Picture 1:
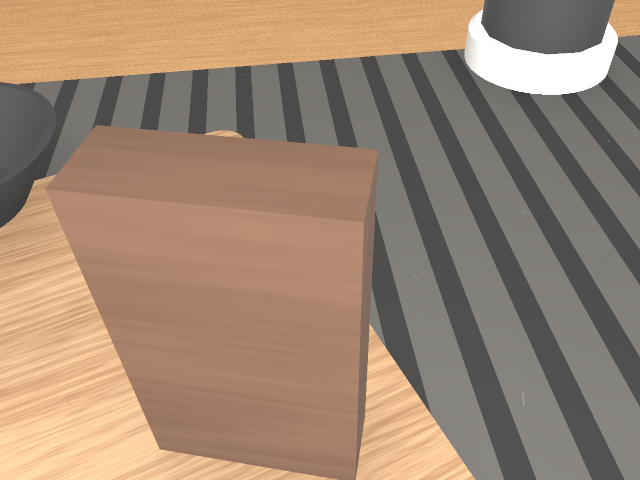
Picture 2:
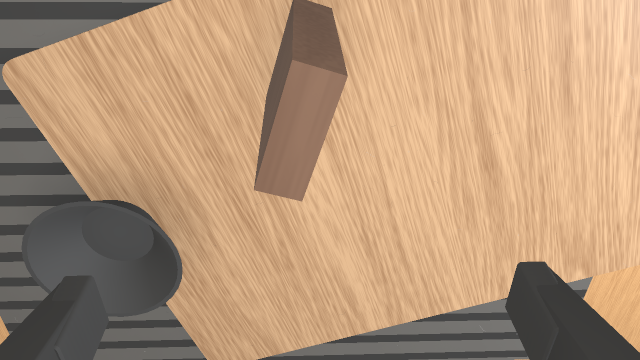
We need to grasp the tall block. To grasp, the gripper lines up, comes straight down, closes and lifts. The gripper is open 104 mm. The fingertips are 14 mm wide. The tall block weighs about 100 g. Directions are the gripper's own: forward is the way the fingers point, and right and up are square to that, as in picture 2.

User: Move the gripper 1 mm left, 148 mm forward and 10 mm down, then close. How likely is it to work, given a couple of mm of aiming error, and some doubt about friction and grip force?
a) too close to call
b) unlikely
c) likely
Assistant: c

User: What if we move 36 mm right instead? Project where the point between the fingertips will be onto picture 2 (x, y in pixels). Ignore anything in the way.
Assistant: (448, 287)

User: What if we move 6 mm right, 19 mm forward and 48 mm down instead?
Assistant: (327, 351)

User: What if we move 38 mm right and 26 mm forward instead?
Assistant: (434, 224)

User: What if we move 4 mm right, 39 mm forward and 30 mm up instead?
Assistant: (317, 117)

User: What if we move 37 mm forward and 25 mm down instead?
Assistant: (308, 264)
